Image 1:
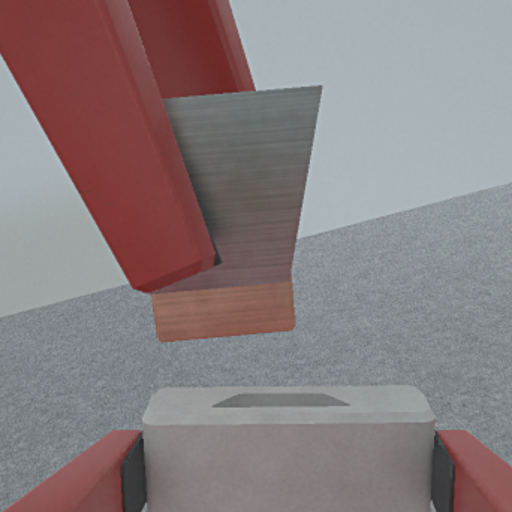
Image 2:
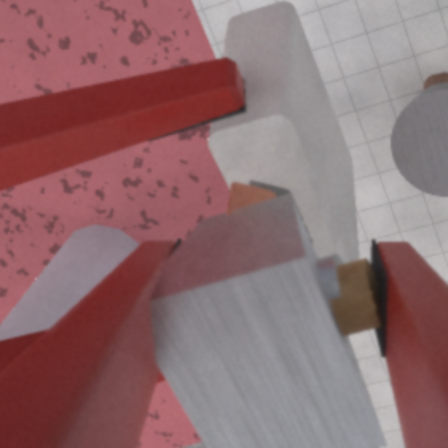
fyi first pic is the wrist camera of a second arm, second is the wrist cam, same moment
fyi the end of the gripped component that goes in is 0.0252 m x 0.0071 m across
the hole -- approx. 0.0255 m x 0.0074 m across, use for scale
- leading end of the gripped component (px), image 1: (227, 332)
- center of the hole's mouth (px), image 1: (281, 399)
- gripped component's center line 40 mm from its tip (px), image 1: (202, 106)
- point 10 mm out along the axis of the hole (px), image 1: (280, 349)
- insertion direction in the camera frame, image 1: [0.00, 0.96, 0.29]
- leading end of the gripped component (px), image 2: (271, 227)
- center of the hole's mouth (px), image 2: (285, 222)
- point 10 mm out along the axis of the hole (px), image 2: (284, 254)
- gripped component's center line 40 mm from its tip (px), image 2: (263, 376)
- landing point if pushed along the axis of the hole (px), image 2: (273, 186)
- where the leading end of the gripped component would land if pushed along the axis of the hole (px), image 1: (229, 398)
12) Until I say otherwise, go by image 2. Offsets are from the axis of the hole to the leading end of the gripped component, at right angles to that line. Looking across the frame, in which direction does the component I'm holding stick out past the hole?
To the left.
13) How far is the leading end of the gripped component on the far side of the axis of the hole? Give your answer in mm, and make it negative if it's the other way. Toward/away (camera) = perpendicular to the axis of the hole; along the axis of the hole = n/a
-9.4
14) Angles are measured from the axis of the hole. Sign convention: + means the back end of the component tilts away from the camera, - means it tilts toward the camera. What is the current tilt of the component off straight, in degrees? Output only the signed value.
-5
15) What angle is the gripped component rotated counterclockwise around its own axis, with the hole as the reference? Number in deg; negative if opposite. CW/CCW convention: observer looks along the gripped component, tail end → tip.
0
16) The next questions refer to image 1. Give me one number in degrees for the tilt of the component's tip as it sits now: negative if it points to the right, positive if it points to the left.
-5°
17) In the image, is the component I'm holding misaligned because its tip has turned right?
Yes
